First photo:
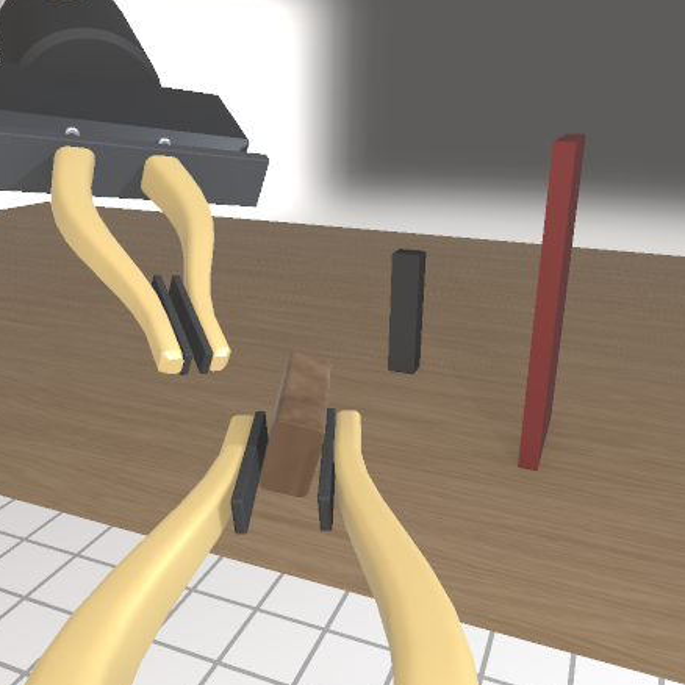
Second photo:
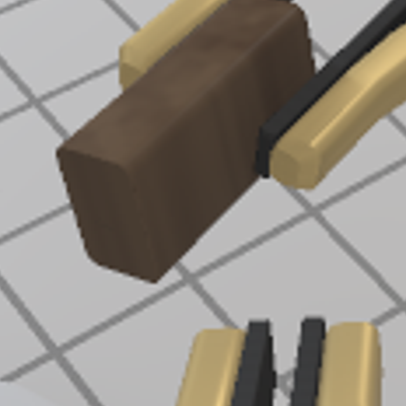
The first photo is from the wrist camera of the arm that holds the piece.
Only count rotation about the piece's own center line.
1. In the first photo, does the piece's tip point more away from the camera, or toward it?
away
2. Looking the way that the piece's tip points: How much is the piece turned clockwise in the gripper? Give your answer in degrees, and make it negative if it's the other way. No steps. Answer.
+19
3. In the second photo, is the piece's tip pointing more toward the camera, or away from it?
toward
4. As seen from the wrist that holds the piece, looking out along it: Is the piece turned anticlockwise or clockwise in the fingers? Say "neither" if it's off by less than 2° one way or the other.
clockwise
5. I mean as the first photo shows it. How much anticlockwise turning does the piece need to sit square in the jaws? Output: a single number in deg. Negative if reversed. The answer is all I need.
+19
